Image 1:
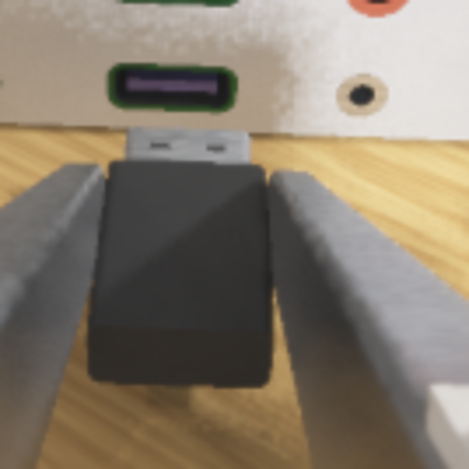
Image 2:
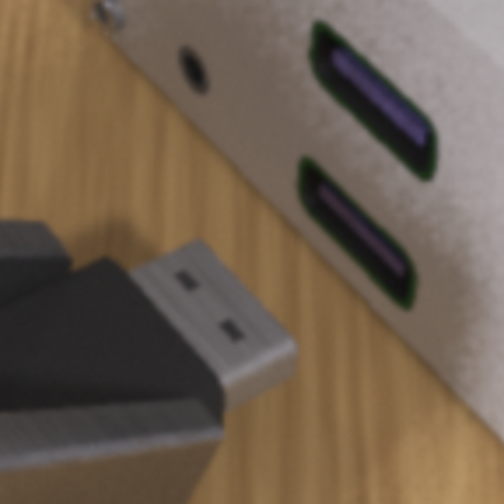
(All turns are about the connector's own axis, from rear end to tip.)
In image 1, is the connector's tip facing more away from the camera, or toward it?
away
